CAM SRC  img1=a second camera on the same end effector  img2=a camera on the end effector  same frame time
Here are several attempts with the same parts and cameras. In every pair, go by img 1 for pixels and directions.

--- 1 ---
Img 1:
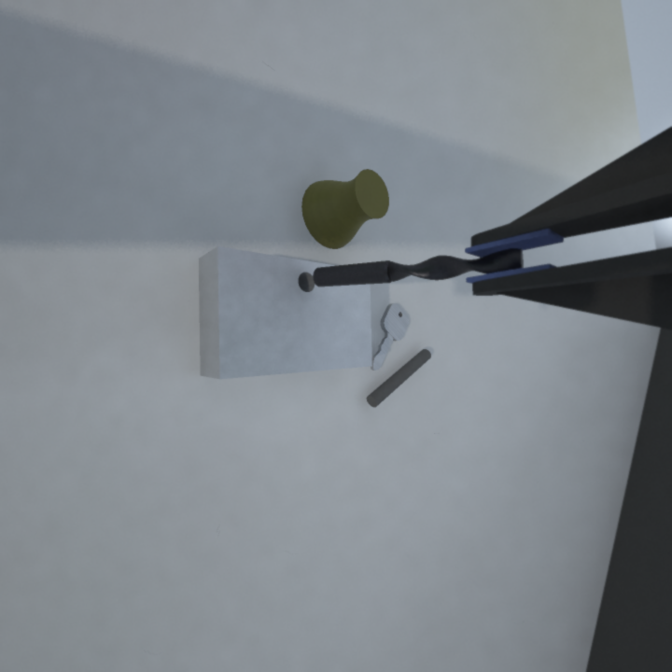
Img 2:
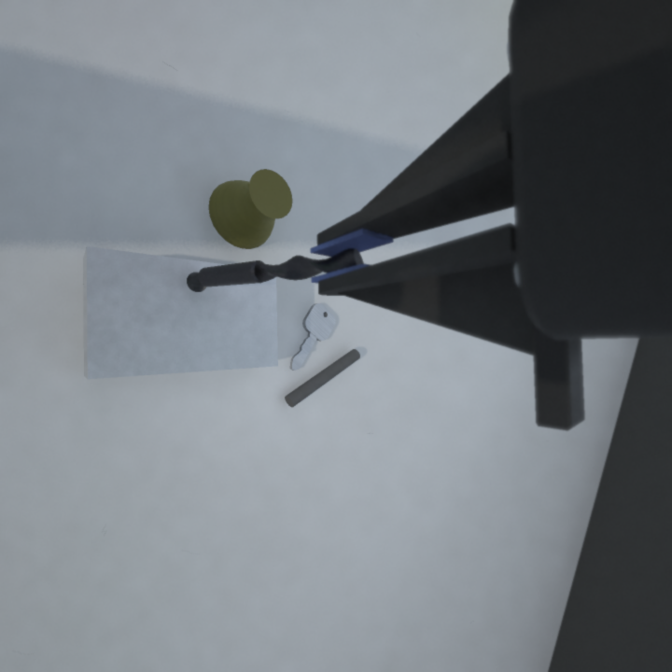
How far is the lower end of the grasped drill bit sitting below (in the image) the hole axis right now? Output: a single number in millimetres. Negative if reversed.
-1
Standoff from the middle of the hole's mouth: 6 mm

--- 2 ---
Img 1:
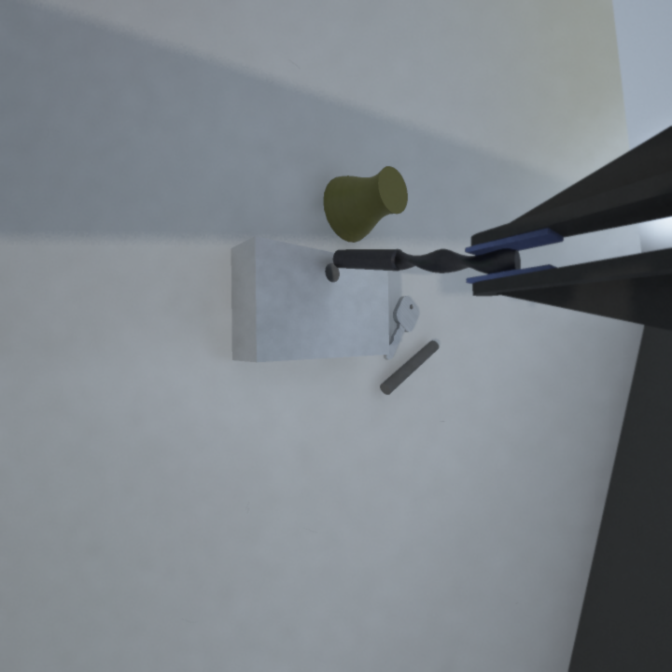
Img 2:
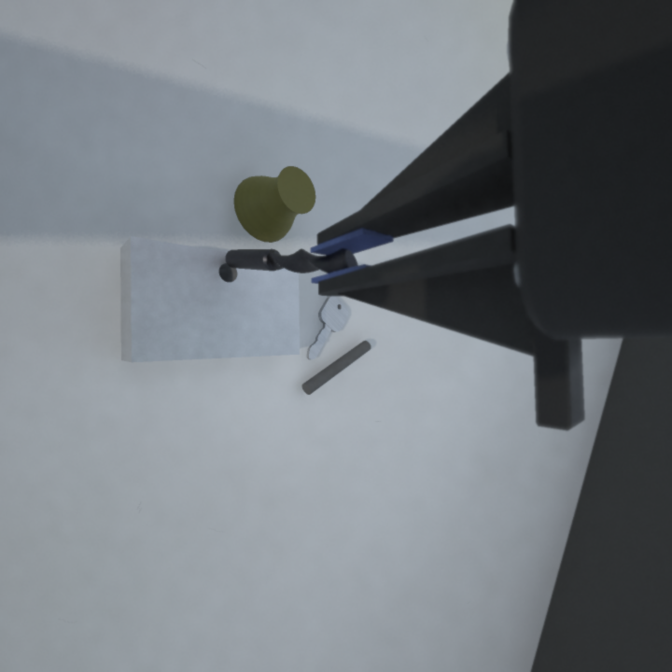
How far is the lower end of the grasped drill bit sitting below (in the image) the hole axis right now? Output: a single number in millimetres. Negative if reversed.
-6
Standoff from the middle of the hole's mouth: 4 mm

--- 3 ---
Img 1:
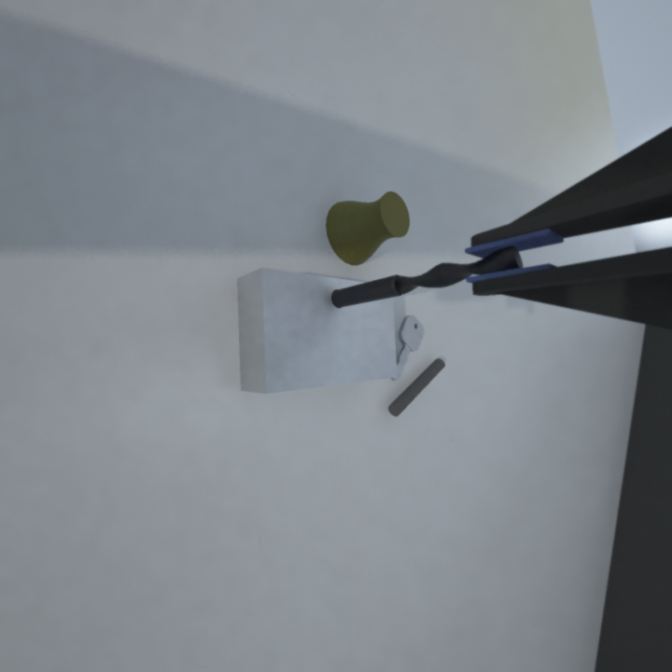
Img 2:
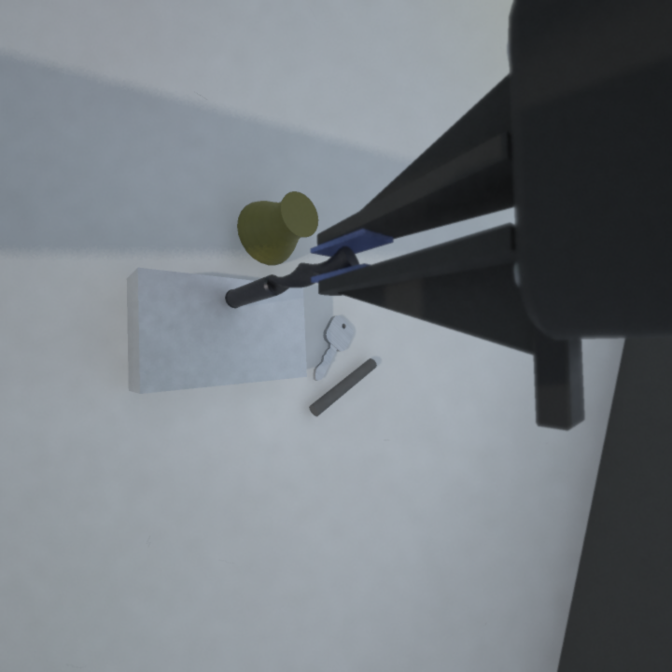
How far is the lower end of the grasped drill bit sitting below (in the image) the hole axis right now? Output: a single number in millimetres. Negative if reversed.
0
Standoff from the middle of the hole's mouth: 1 mm

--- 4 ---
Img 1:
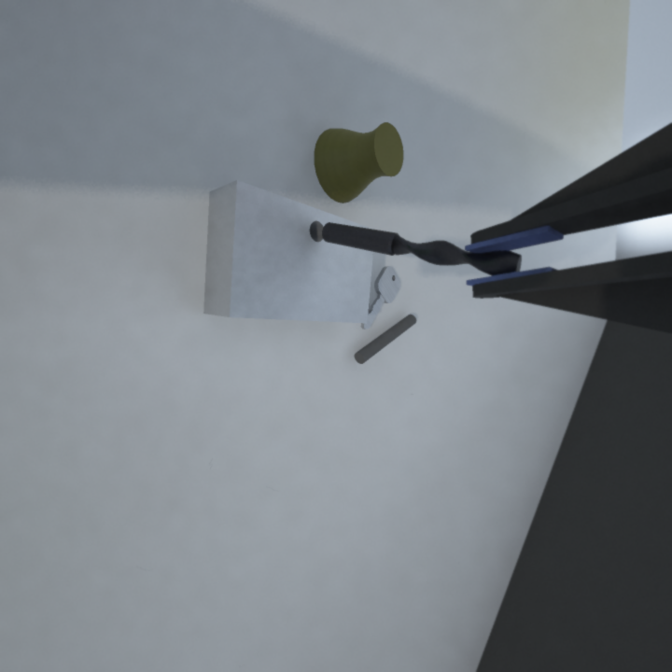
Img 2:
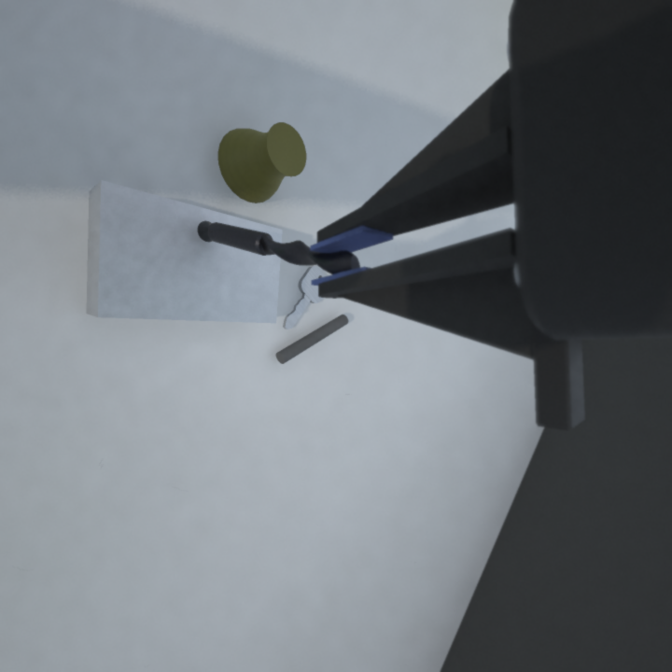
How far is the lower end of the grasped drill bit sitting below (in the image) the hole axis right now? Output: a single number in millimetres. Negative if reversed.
1
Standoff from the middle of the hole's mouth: 5 mm

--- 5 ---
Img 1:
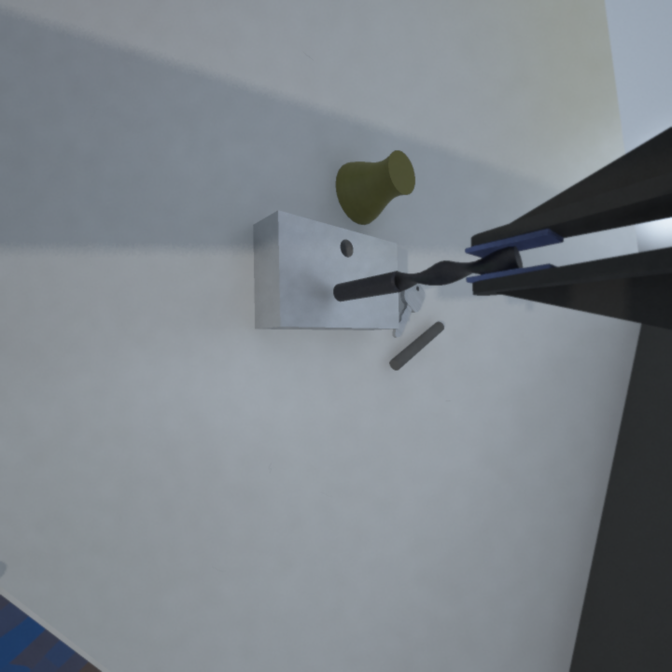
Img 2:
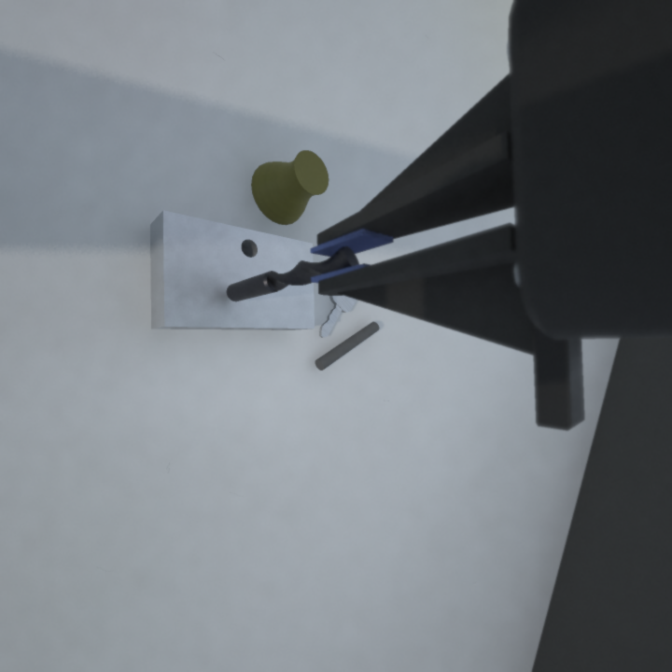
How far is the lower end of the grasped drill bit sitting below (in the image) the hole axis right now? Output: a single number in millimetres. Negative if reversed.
21
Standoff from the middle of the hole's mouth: 5 mm
